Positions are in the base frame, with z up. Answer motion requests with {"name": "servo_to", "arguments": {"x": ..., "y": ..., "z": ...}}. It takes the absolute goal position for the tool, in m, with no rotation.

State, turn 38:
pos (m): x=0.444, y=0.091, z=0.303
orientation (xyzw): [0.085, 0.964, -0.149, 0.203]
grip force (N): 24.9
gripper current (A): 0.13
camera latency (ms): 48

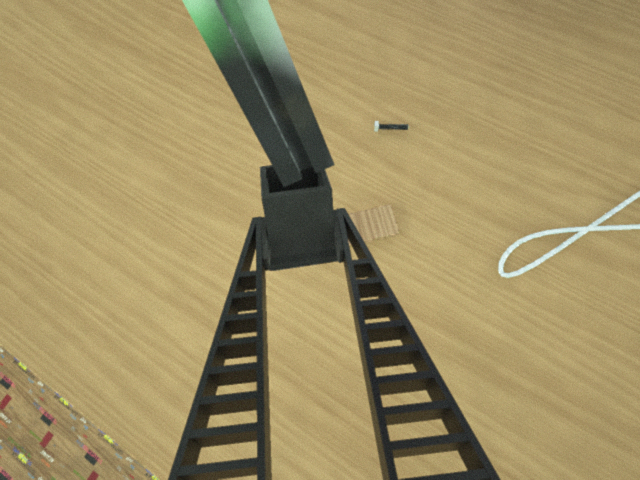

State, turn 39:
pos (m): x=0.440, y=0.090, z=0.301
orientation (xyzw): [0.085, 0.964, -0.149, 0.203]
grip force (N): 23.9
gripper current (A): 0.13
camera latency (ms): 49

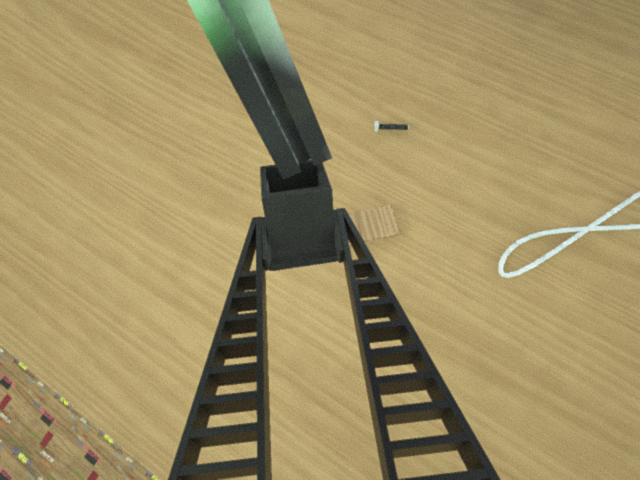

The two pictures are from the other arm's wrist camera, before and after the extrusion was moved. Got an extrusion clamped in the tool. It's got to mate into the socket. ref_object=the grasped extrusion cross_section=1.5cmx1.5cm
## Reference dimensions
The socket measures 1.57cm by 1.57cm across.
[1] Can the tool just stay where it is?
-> {"name": "servo_to", "arguments": {"x": 0.440, "y": 0.090, "z": 0.301}}

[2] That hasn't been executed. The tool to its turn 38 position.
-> {"name": "servo_to", "arguments": {"x": 0.444, "y": 0.091, "z": 0.303}}

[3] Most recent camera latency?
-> 49 ms
